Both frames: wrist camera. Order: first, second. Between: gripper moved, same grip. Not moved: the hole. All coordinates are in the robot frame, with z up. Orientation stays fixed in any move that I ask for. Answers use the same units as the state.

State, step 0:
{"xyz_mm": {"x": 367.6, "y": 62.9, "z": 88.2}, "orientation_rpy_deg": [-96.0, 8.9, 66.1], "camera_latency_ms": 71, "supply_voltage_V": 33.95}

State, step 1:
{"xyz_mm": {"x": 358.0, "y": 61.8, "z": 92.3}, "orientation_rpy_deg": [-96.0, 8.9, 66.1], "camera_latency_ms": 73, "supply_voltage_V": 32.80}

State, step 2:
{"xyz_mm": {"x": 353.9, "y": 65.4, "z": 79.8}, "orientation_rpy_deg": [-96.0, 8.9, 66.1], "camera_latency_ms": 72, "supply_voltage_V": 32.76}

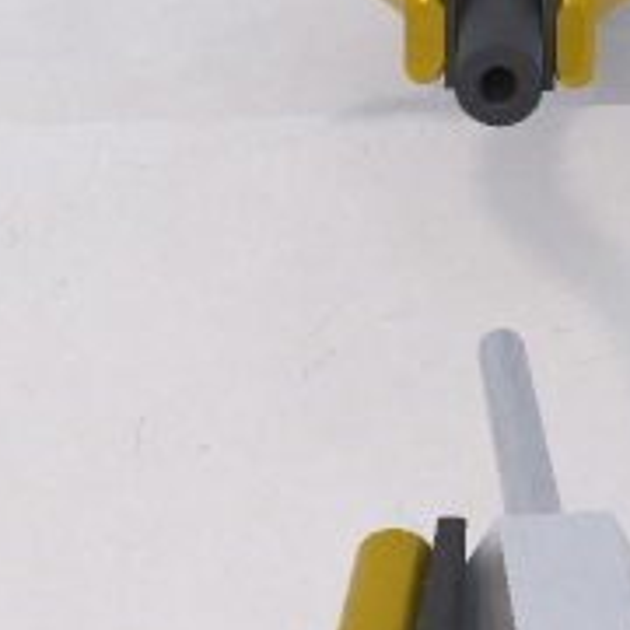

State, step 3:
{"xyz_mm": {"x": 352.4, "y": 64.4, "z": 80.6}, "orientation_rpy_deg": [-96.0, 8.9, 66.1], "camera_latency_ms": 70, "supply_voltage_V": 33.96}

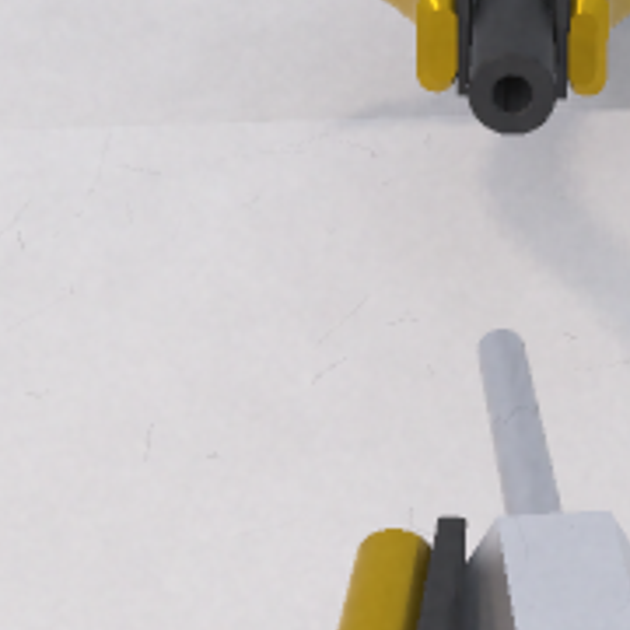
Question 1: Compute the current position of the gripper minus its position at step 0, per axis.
{"x": -15.2, "y": 1.5, "z": -7.6}

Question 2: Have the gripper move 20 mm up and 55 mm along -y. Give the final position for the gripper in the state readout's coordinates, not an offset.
{"x": 352.4, "y": 9.4, "z": 100.6}
